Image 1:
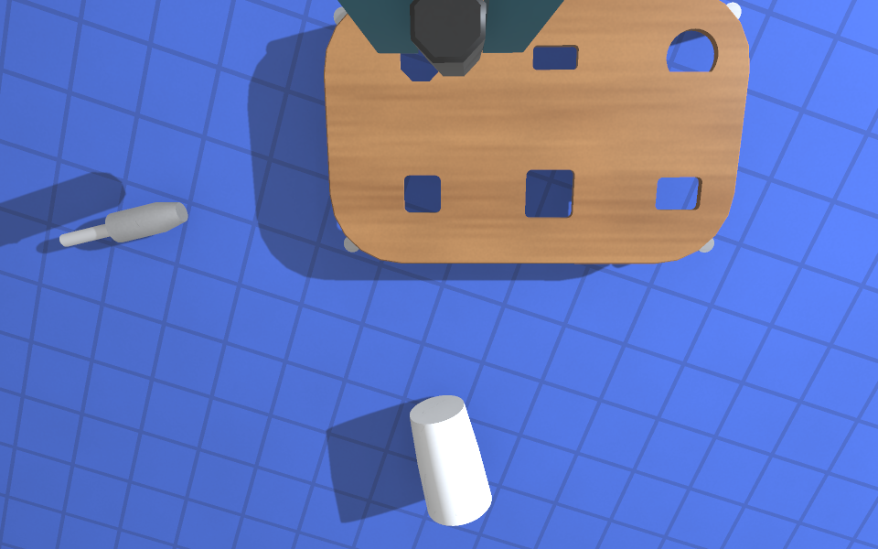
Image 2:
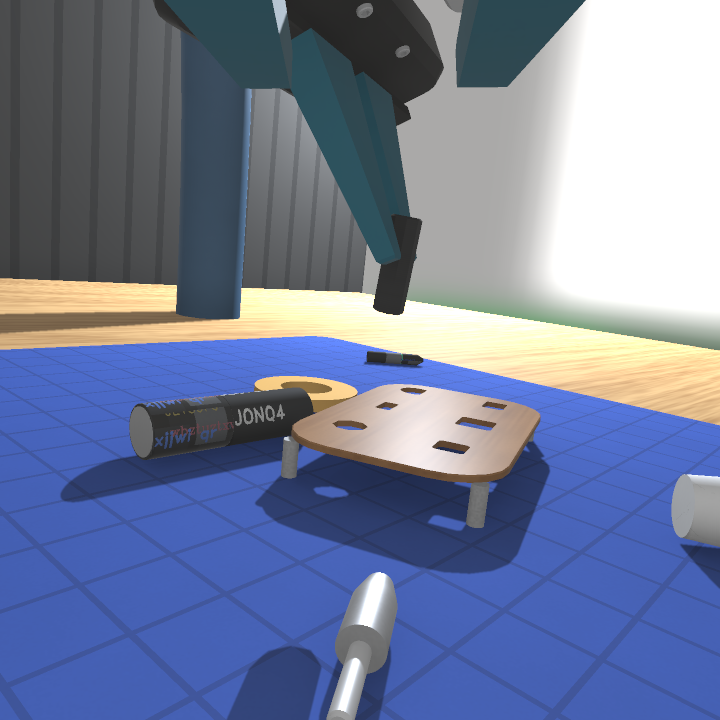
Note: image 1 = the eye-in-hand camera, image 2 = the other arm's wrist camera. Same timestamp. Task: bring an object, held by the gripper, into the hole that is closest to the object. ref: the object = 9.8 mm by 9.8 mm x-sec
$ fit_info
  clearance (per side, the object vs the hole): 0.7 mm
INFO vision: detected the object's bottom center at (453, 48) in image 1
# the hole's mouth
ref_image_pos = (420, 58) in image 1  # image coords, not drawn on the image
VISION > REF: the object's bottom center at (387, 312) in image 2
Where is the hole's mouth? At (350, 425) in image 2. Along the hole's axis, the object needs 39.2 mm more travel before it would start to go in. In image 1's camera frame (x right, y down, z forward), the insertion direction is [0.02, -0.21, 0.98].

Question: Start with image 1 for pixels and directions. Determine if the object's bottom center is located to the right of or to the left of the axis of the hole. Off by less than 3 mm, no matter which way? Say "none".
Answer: Right

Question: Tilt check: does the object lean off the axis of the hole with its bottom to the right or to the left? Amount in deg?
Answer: 2° right

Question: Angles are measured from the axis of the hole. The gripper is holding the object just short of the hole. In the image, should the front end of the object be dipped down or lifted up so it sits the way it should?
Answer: down

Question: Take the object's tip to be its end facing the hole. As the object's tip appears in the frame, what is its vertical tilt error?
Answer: Tip tilted up

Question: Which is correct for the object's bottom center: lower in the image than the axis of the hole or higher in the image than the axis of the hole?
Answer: Lower

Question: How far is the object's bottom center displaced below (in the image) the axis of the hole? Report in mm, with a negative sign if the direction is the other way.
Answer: 6.0

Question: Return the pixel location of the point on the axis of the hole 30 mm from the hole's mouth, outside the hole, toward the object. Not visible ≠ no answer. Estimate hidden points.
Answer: (412, 27)

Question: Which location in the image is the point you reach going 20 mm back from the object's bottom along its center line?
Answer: (450, 34)

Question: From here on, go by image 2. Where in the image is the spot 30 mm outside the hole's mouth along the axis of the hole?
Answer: (358, 338)

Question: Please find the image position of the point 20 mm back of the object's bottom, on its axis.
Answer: (399, 253)

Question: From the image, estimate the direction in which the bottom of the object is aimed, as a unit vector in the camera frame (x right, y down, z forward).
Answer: [-0.19, 0.95, 0.24]

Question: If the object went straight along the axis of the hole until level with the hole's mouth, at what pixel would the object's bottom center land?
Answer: (375, 423)

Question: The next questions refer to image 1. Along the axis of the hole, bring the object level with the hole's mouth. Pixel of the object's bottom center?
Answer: (453, 82)
